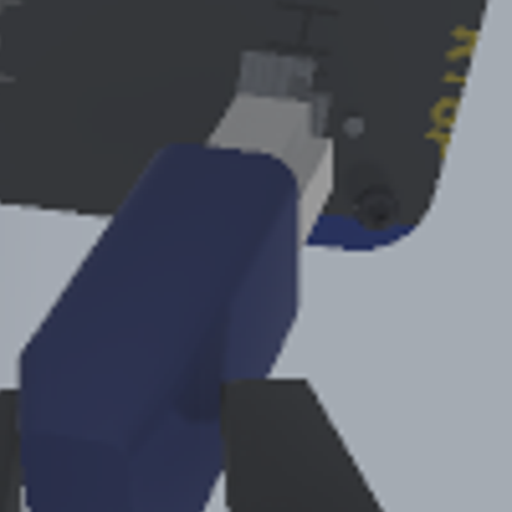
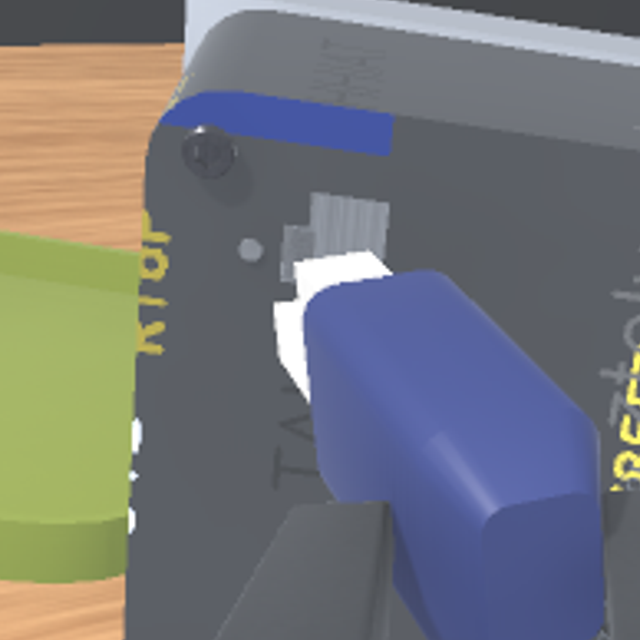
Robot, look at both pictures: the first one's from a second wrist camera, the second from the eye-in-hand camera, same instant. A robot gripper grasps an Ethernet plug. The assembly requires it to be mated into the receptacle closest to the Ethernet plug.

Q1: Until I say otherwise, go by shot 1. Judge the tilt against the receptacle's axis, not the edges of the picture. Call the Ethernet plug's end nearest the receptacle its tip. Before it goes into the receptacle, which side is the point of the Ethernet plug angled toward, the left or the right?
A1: It's angled toward the right.

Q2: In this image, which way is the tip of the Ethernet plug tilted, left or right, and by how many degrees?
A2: Right, 18 degrees

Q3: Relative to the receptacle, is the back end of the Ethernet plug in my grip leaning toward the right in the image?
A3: No

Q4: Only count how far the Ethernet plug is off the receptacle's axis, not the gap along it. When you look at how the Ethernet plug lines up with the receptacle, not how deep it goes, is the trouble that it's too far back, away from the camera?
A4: No

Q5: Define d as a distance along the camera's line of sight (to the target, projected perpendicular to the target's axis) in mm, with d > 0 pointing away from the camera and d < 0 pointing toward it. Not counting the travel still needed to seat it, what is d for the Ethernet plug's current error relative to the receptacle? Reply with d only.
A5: -1

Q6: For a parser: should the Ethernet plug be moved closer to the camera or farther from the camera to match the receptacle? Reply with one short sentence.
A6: It should be moved farther from the camera.

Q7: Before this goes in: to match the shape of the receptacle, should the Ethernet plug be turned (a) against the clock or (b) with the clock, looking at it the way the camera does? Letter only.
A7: b
